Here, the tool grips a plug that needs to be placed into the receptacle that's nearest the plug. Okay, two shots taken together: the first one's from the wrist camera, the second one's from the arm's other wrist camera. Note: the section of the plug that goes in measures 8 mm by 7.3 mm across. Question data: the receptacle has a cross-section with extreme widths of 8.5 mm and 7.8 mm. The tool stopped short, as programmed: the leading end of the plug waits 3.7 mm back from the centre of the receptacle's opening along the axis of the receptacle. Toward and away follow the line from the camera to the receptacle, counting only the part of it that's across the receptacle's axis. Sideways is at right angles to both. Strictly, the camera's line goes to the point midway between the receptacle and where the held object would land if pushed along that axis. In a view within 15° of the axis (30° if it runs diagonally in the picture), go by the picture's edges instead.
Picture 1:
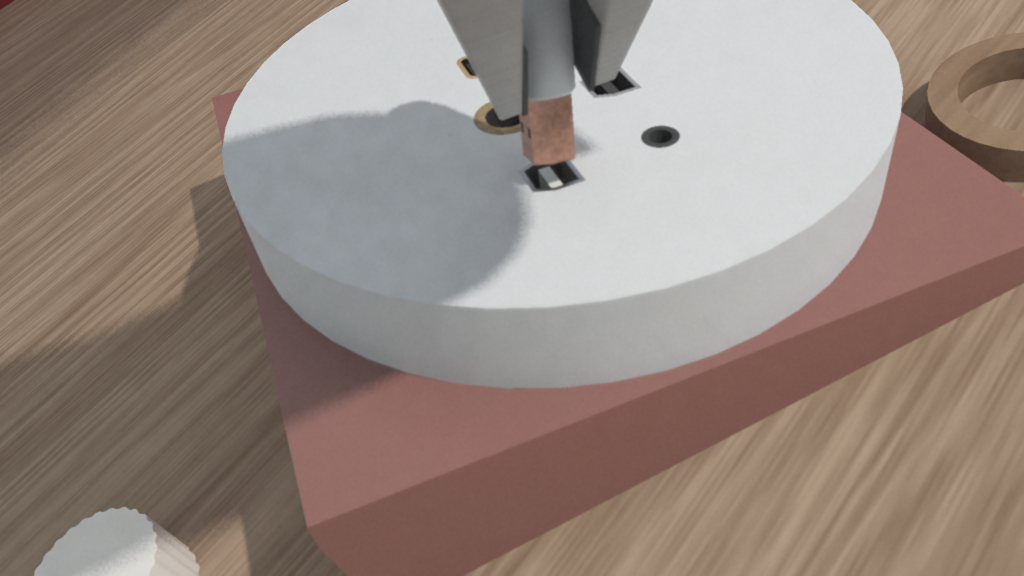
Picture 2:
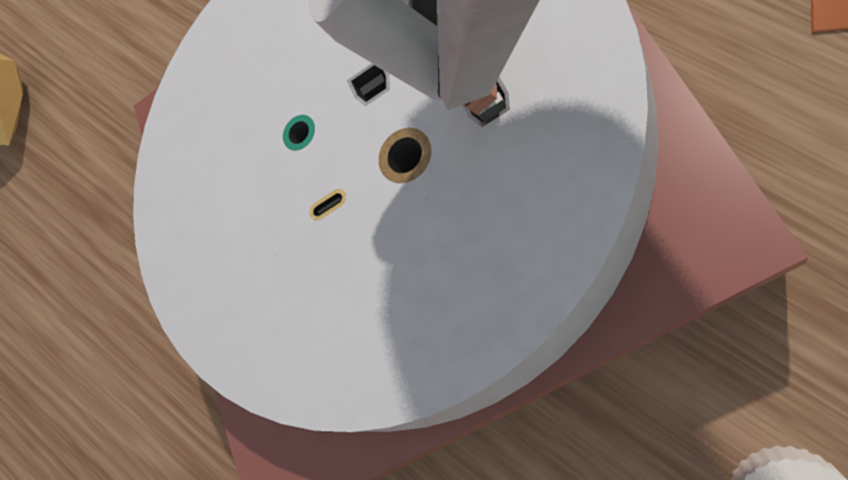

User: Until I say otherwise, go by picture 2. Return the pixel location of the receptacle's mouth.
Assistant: (487, 102)

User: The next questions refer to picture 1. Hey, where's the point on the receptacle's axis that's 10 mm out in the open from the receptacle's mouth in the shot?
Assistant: (544, 126)

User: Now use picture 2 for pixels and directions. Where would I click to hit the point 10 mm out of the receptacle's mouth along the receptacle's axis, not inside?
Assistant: (471, 82)

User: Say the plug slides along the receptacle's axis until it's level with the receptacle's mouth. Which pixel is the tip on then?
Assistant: (487, 102)

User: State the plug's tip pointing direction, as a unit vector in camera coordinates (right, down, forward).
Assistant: [0.62, 0.21, 0.75]

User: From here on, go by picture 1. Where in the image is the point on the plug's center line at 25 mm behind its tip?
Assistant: (535, 11)

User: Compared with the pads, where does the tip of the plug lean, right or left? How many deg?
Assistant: Left, 9°

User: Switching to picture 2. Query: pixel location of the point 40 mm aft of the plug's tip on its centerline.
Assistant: (353, 11)

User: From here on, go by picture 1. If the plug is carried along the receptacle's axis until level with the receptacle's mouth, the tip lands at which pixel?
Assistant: (550, 173)

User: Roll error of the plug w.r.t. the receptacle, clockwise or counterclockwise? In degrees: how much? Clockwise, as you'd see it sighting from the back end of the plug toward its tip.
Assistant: 0°

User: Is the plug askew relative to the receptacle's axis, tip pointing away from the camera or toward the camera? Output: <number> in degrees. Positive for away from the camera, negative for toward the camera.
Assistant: -14

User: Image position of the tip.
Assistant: (548, 156)

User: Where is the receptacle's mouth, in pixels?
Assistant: (550, 173)

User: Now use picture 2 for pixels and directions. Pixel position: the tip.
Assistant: (481, 95)
